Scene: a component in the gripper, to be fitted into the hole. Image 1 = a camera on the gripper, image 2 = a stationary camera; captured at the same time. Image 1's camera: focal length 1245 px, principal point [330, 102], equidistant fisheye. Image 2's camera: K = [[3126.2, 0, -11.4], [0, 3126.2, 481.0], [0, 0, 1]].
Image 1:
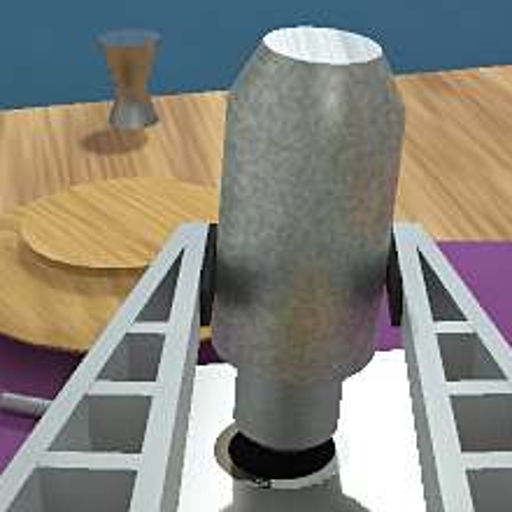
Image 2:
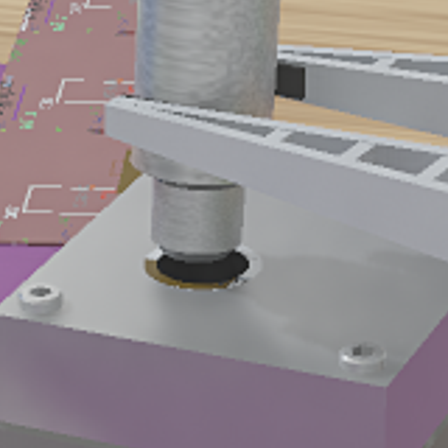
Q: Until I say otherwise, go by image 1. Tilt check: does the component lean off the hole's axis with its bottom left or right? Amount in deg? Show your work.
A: Bottom at [284, 431]
50 mm back along its center line: [320, 68]
If it were straight, that would be at [277, 66]
The difference has a component of 43.3 px right
At about 8.77 px/mm, that's 43.3 / 8.77 = 4.9 mm
Its tail end leans asin(4.9 / 50) = 6° that way, so its bottom points left
So: 6 deg left
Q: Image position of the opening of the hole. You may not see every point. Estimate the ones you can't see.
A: [281, 448]
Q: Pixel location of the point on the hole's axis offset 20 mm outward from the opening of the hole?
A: [278, 316]
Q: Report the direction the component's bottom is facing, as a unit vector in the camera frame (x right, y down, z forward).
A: [-0.10, 0.94, 0.33]
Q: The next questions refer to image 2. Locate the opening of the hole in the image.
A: [202, 264]
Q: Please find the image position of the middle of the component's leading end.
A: [195, 251]
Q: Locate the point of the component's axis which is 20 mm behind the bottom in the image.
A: [202, 123]
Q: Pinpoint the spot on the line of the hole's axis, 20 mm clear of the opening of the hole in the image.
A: [203, 141]
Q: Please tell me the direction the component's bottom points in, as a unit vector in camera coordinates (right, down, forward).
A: [-0.02, 0.91, 0.41]
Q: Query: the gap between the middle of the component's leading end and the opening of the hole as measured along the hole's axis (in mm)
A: 1.7
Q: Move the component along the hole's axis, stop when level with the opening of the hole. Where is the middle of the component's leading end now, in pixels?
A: [195, 261]
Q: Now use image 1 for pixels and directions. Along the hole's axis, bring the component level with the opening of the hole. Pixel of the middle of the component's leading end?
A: [284, 441]
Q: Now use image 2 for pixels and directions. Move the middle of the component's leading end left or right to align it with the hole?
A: right
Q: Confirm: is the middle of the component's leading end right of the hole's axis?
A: no
